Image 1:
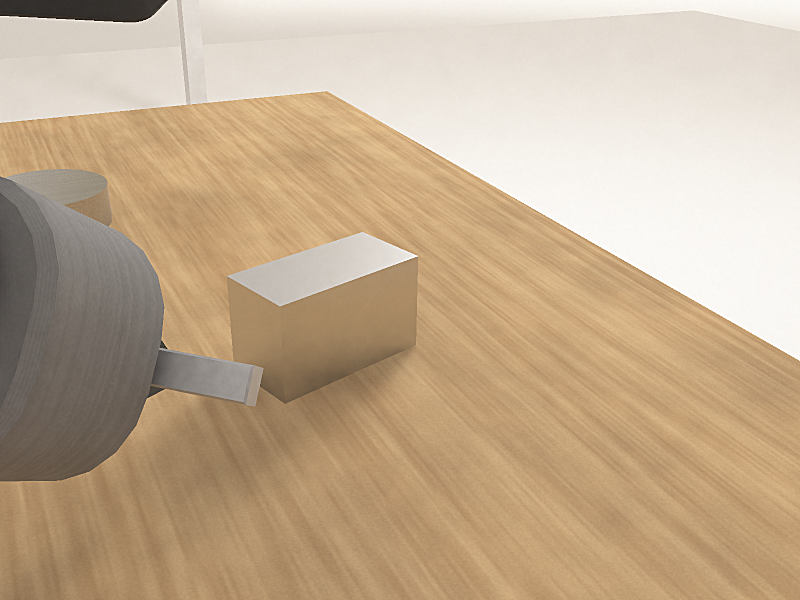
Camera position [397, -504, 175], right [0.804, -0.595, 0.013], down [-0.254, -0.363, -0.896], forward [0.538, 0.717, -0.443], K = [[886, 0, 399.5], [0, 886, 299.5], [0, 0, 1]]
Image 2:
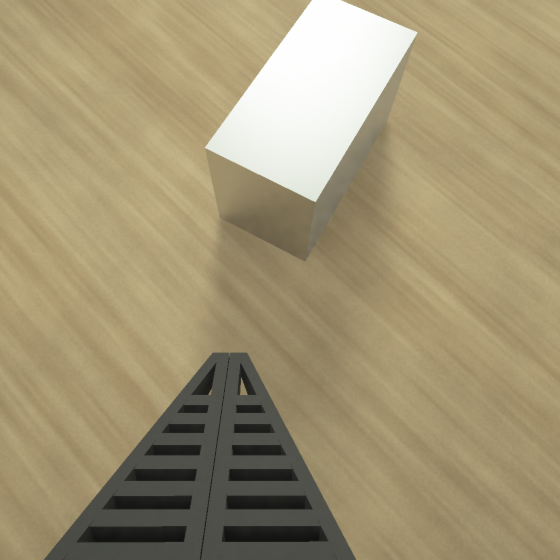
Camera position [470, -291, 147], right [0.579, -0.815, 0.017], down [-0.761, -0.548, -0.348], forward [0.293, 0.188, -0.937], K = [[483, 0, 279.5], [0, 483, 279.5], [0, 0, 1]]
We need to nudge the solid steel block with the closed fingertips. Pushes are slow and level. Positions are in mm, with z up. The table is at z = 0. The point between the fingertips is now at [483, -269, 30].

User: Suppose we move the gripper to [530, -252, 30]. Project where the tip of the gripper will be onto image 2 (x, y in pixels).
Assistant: [286, 185]

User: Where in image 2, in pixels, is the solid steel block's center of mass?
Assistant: [311, 131]

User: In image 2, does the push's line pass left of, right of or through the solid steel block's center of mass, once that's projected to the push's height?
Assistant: Through it

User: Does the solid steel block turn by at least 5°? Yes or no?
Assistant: No
